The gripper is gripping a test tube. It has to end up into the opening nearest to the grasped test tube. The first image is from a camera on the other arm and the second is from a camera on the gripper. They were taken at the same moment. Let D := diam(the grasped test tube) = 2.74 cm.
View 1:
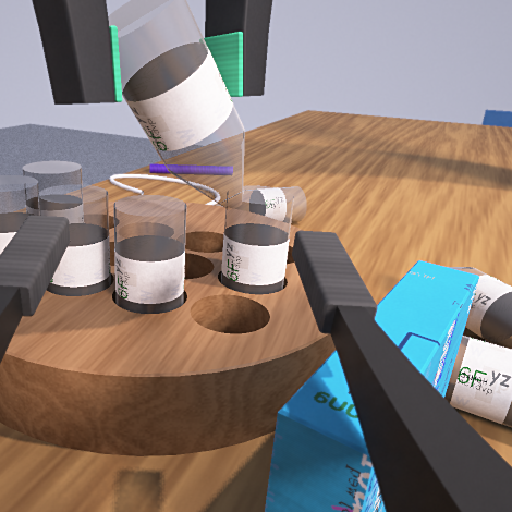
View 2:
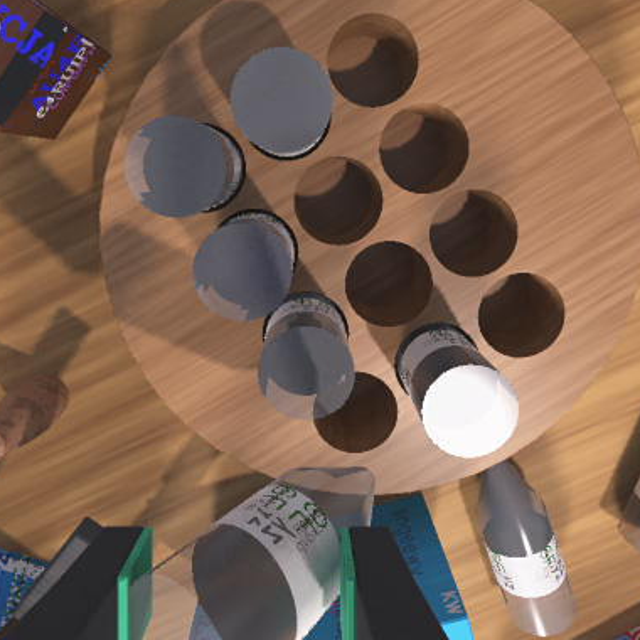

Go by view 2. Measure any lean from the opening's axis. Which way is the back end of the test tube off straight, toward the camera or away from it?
Toward the camera, by 10°.

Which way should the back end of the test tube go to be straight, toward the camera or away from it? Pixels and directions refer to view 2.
Away from the camera, by 10°.

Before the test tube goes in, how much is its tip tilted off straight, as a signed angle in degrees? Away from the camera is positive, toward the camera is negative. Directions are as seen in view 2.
+10°

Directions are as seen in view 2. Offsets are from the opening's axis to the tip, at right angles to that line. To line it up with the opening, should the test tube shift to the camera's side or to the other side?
the other side

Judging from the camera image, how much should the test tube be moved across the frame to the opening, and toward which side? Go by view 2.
1.4 mm toward the right

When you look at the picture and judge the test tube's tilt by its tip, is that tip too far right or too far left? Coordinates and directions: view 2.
The tip is too far right.
